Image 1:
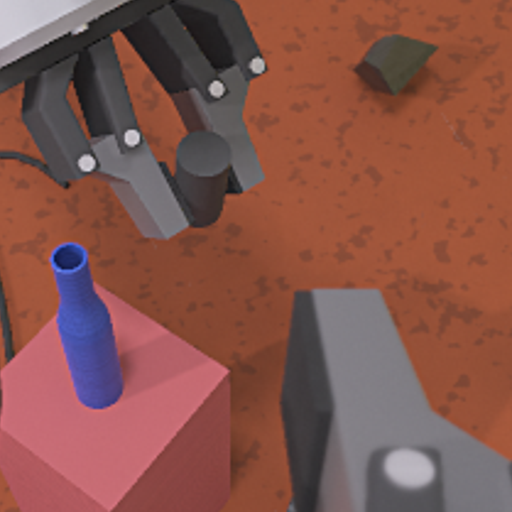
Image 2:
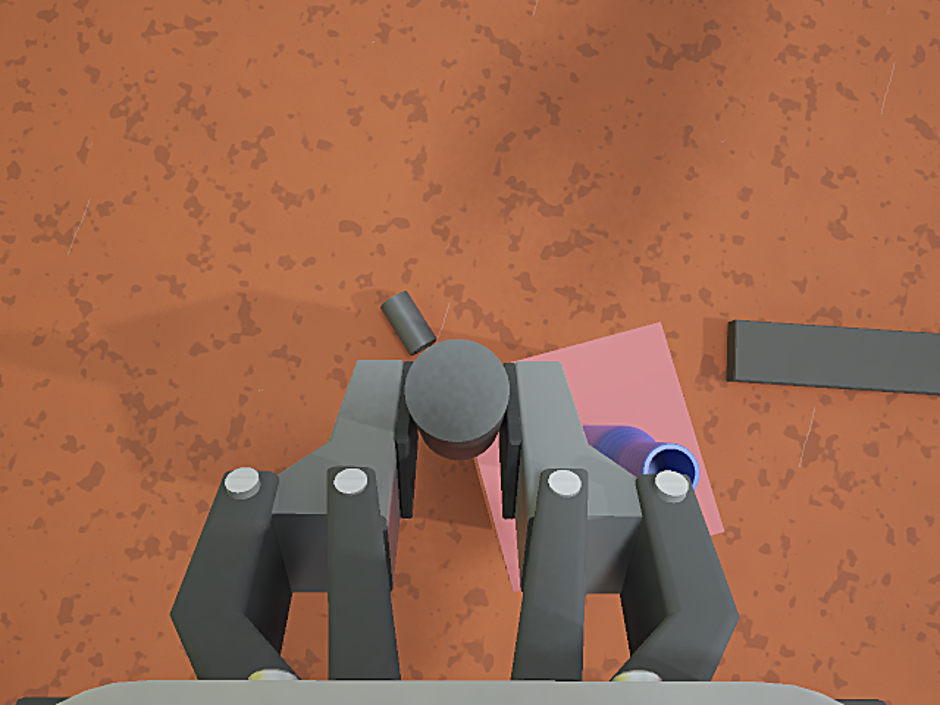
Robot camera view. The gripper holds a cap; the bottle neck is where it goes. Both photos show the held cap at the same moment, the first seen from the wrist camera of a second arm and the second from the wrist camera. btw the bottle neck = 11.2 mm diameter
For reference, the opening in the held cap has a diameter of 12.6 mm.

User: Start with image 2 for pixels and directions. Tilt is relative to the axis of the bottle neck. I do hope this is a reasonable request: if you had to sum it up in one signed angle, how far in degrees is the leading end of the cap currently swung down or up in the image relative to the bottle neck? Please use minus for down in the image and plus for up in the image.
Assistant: -8°

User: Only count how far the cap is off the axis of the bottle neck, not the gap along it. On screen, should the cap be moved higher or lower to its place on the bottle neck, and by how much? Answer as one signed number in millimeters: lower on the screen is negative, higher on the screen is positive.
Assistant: -10.2 mm

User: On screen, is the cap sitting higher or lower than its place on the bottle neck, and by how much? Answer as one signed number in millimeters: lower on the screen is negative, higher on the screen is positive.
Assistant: +10.2 mm

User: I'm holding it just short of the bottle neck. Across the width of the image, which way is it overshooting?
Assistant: To the left.
